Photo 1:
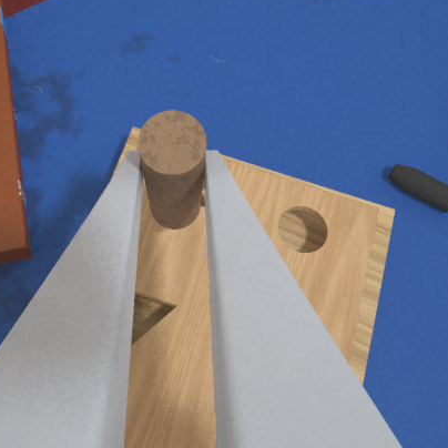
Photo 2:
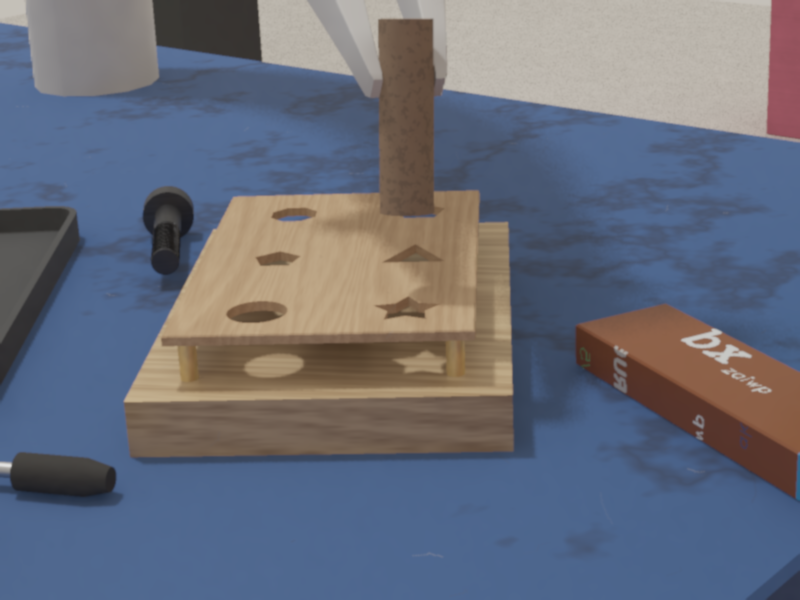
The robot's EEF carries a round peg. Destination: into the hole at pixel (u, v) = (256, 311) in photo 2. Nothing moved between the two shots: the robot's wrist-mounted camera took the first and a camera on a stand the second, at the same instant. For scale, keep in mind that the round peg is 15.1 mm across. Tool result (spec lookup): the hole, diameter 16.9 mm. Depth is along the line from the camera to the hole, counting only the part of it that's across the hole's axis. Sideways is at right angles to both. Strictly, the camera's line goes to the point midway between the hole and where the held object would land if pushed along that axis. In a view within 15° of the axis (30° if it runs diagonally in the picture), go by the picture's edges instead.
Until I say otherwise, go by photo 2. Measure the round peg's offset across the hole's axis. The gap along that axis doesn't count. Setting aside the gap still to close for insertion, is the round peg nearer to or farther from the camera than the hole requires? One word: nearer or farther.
farther
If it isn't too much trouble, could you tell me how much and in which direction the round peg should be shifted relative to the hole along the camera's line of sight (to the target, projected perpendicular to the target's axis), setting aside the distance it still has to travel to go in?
11.2 mm toward the camera
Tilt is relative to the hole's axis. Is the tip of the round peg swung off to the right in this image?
No.
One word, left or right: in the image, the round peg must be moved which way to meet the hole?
left
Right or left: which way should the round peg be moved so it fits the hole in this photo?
left
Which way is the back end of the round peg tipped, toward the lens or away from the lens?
Away from the lens
